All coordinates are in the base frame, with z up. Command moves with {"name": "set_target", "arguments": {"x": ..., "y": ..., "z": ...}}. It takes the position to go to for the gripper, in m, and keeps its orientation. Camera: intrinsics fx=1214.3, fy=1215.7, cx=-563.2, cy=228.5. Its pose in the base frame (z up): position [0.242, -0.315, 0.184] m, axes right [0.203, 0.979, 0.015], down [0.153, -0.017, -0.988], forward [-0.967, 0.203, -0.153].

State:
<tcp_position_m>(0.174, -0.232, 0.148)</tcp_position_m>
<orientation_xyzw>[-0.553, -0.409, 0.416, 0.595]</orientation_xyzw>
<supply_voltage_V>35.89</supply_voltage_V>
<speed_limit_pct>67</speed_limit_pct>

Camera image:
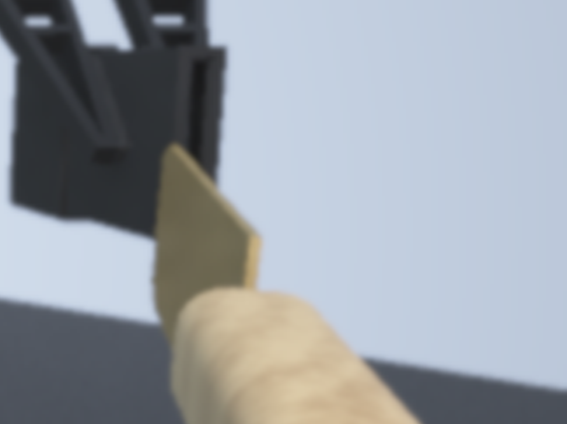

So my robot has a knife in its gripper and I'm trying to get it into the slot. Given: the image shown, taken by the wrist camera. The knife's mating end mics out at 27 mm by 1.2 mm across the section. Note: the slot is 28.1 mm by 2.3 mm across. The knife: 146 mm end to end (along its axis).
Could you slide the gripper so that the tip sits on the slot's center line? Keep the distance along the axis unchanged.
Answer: {"name": "set_target", "arguments": {"x": 0.176, "y": -0.226, "z": 0.160}}
